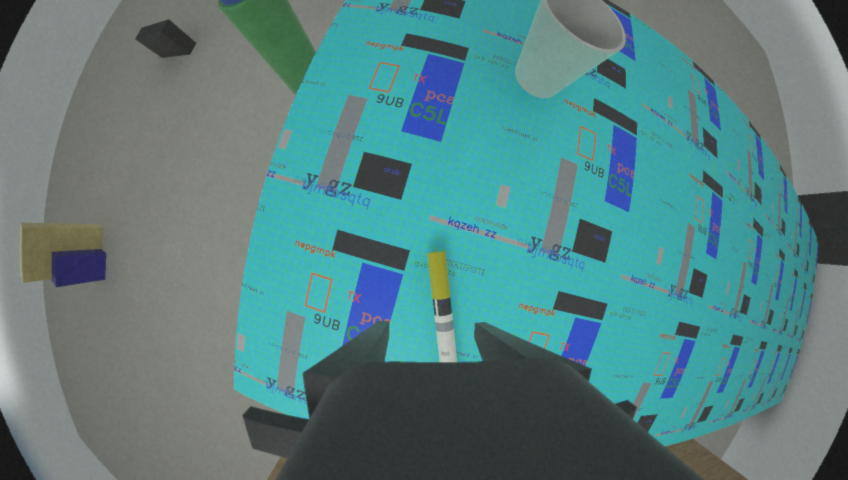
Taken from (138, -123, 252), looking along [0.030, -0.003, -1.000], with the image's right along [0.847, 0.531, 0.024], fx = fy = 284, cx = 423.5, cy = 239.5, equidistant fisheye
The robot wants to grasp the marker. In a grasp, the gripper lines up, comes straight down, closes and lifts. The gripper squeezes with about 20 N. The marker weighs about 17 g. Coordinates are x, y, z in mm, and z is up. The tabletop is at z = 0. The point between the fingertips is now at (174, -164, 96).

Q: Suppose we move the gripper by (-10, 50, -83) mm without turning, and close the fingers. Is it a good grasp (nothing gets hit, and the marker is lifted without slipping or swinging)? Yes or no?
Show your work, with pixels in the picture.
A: Open fingertips: (419, 241) and (477, 243)
Their height above the table: 13 mm
Way in: clear.
Between the pads: nothing. They close 3 mm to the side of it.
Answer: No

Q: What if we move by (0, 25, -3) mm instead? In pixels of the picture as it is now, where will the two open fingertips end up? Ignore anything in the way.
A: (412, 292) and (496, 293)

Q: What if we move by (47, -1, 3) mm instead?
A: (456, 369) and (533, 365)

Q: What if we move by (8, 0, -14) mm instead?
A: (401, 327) and (479, 327)

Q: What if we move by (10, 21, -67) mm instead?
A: (421, 286) and (482, 287)

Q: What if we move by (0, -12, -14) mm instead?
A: (382, 335) and (459, 337)

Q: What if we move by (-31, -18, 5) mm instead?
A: (326, 326) and (411, 331)

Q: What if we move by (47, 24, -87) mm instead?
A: (459, 301) and (511, 300)

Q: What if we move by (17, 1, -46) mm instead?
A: (415, 319) and (480, 319)
